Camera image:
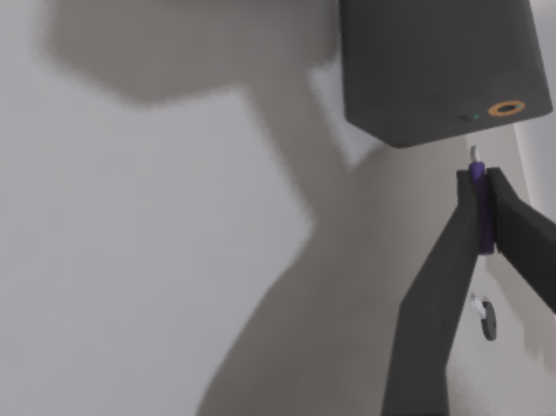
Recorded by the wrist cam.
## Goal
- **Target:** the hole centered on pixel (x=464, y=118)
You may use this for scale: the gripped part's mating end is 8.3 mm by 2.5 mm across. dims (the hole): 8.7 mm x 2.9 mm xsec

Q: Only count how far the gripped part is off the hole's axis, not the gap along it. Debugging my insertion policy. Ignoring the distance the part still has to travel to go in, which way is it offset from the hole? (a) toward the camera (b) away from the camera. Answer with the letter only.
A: b

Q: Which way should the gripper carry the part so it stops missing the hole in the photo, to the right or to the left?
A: It should carry it to the left.

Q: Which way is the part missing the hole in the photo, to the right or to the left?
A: It's missing it to the right.

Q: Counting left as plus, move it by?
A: 1.6 mm
